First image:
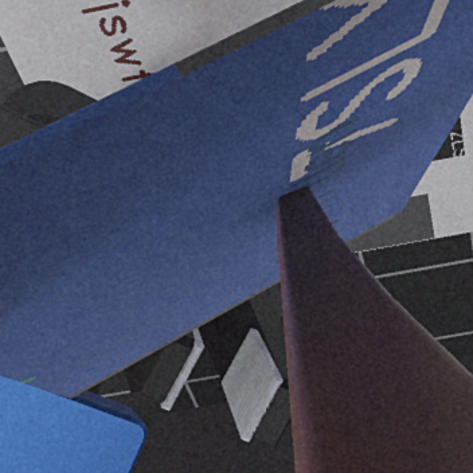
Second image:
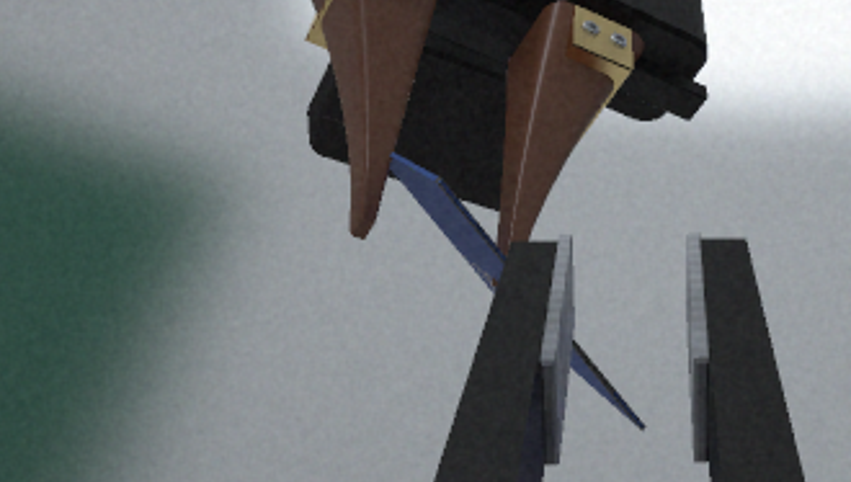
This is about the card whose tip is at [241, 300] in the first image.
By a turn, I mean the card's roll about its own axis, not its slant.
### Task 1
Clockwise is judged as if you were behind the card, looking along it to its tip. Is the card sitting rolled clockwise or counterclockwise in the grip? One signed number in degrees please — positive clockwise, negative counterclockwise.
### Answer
-28
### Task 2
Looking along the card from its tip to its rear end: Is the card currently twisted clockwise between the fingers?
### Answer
Yes
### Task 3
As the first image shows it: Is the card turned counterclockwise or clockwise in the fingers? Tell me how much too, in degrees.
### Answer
Counterclockwise, 28°
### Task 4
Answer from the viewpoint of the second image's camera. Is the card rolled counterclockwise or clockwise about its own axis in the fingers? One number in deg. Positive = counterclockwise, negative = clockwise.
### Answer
-28
